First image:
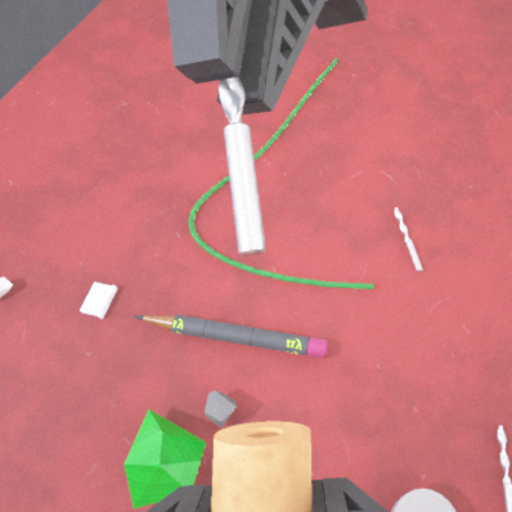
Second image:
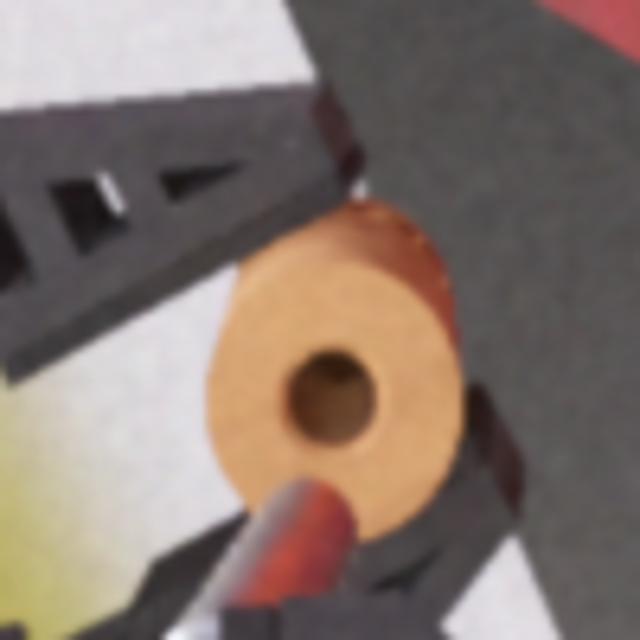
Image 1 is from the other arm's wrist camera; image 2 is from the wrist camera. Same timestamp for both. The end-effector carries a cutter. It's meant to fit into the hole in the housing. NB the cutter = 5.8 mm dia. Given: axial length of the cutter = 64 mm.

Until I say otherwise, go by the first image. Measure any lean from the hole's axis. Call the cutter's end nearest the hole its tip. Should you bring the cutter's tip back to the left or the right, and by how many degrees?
The left, 8°
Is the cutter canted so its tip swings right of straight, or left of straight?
Right
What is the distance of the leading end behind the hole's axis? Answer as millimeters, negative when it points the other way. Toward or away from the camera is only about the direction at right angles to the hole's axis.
1.3
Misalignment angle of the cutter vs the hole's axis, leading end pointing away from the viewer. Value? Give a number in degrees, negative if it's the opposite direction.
1
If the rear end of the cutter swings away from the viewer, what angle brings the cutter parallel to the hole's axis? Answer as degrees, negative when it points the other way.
1
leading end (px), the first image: x=252, y=254
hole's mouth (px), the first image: x=263, y=432
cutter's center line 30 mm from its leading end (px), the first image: x=235, y=121
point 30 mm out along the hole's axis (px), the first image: x=264, y=272
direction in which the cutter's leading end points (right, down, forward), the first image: [0.16, 0.97, -0.20]
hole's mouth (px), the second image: x=332, y=400
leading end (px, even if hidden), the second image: x=308, y=534
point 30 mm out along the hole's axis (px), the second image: x=314, y=562
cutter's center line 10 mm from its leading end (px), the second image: x=281, y=582
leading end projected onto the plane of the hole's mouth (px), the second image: x=329, y=357
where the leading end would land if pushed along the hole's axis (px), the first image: x=250, y=431
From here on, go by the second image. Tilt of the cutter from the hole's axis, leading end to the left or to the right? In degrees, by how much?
right, 6°
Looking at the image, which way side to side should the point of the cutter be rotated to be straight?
Left
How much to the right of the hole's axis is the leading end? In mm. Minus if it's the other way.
-0.5
